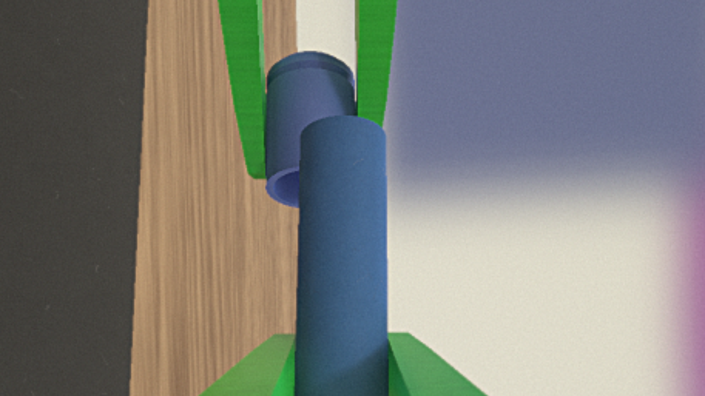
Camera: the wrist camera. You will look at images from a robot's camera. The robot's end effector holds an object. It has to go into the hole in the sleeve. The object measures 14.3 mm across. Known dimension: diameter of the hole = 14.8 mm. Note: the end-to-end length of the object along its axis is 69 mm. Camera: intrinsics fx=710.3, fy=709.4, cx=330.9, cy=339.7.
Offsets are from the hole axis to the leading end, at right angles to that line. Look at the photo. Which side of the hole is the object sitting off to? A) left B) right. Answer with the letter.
B

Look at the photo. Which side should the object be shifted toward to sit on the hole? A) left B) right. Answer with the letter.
A

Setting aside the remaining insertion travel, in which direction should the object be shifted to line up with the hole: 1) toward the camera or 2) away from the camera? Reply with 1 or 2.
2

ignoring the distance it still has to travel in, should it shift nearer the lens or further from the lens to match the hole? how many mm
further from the lens, 18.5 mm

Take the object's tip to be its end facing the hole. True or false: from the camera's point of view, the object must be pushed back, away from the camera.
True

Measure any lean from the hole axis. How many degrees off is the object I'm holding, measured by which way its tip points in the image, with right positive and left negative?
2°
